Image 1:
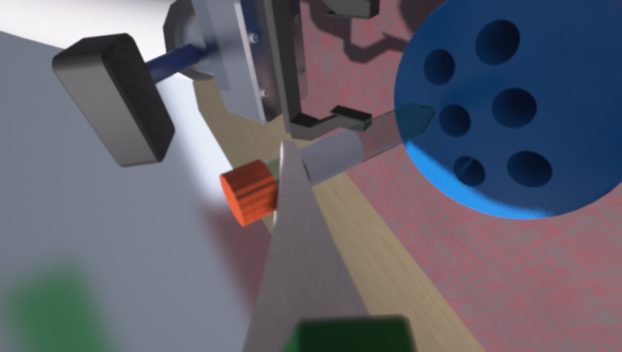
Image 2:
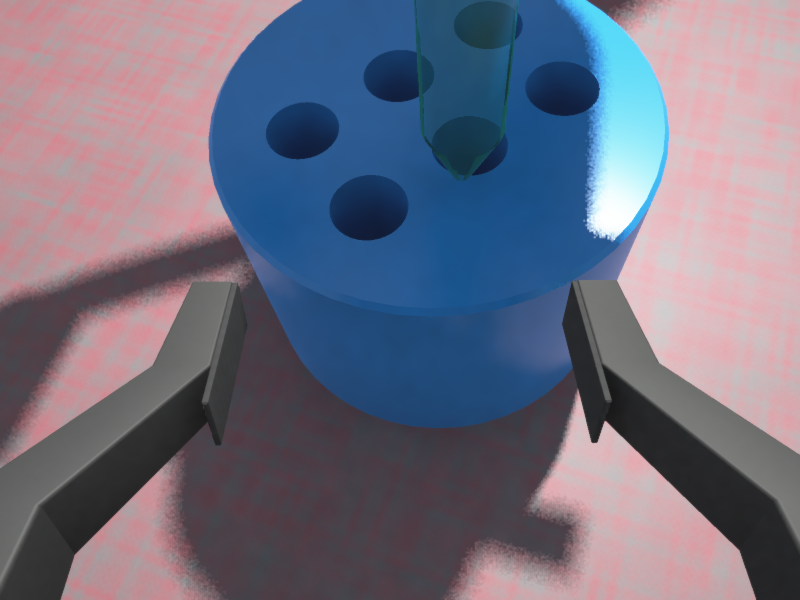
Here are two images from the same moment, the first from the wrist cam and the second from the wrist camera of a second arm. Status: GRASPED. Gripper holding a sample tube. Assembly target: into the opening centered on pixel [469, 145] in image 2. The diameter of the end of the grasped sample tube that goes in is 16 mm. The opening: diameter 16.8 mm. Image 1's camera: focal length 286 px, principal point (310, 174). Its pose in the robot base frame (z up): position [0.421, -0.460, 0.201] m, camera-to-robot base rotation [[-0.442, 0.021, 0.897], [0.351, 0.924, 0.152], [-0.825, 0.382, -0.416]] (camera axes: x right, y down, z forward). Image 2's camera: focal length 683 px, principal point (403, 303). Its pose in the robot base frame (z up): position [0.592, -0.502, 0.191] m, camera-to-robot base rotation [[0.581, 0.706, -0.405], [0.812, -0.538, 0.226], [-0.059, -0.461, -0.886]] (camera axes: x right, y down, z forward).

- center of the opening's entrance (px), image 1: (454, 121)
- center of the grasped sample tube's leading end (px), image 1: (432, 111)
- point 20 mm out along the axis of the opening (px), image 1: (427, 134)
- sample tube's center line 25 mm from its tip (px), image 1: (397, 126)
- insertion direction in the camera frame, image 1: [0.83, -0.38, 0.42]
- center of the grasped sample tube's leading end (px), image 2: (461, 173)
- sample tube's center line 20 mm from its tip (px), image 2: (463, 103)
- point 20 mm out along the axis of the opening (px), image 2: (472, 76)
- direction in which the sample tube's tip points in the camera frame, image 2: [0.06, 0.46, 0.89]
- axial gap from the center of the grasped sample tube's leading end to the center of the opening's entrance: 3.7 mm
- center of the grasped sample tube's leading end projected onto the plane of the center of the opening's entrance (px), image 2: (461, 184)
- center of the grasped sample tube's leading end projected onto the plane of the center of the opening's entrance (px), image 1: (437, 108)

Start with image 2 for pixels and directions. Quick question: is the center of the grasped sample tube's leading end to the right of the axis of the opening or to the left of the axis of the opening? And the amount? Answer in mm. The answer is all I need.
1.5 mm left

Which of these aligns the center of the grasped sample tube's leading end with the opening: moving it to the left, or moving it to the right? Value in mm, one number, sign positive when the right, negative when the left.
1.5

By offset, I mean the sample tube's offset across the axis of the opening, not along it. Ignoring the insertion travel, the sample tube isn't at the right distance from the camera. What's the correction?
Move it farther from the camera.

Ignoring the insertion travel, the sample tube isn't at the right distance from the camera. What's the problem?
It's too close to the camera.

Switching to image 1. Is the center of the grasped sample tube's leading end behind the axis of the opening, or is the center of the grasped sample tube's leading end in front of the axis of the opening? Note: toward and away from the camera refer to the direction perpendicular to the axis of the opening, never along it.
behind

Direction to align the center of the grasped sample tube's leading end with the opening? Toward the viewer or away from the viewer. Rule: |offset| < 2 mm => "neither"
toward
